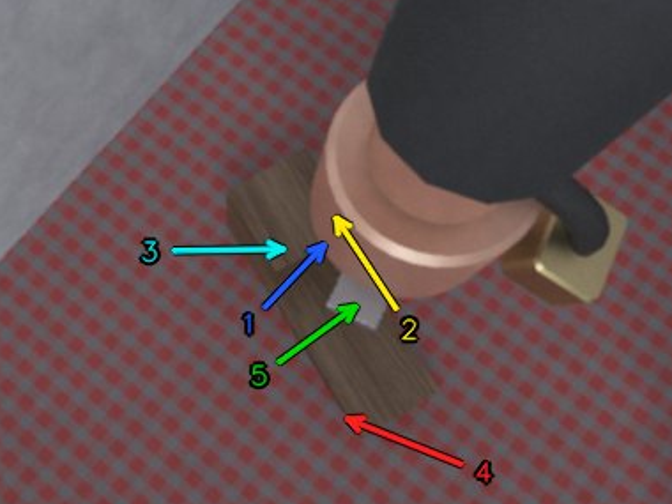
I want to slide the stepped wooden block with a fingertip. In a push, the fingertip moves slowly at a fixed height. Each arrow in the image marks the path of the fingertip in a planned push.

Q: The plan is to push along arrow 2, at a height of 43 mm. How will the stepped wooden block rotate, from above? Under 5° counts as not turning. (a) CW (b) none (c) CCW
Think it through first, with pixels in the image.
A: The push goes from (396, 308) to (336, 218).
In the image, it goes mostly up.
The center of mass is at (308, 262). Projected to the push's height, it's at (313, 250).
The push's line passes right of the center of mass.
Pushing up, right of the center of mass, turns it counterclockwise.
Answer: c
